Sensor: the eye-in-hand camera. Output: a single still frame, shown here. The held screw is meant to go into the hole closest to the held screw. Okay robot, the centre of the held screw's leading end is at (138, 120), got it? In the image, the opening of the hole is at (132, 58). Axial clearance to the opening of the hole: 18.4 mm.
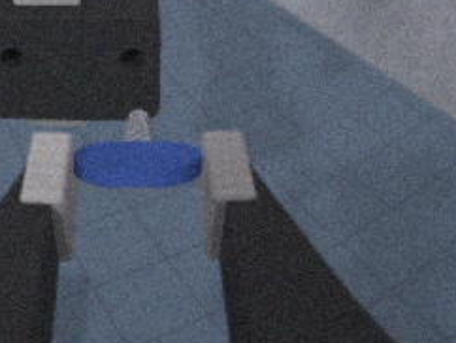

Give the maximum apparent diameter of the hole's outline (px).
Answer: 24

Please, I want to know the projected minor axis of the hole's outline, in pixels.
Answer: 20

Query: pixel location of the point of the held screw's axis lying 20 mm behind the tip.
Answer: (138, 153)

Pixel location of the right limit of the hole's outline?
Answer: (144, 58)

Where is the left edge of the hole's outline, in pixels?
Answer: (120, 58)

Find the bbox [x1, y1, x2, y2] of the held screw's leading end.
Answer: [127, 109, 150, 132]

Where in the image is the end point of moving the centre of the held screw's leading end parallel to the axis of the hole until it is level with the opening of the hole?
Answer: (138, 69)

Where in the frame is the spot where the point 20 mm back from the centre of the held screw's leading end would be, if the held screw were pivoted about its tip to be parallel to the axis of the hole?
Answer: (140, 192)

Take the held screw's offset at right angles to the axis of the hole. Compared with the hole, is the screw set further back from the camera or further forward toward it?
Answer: Further back

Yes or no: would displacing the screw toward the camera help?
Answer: Yes

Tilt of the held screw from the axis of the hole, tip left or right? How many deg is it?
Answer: 1° right

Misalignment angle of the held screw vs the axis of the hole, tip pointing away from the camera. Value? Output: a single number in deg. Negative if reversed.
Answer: 24

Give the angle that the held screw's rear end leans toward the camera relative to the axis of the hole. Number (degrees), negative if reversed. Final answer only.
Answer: 24
